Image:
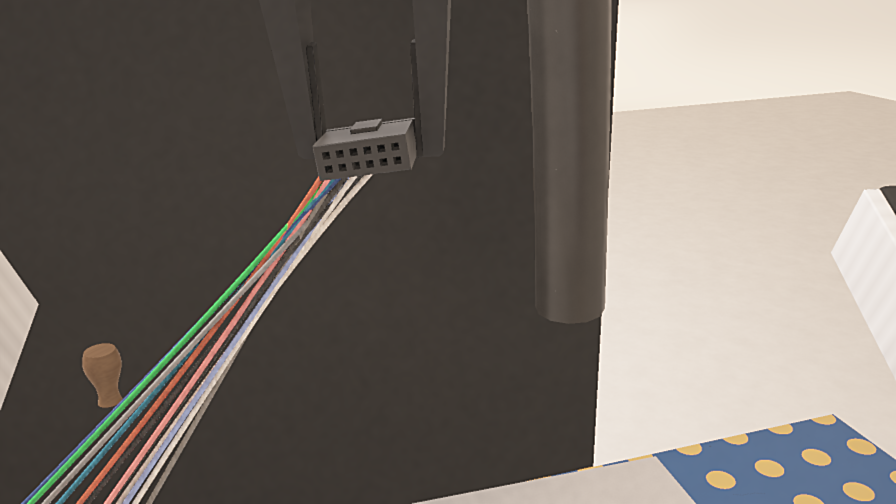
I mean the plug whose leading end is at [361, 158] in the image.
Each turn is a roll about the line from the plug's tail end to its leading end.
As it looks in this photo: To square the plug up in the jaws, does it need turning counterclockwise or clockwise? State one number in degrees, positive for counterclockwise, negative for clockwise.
-6.5
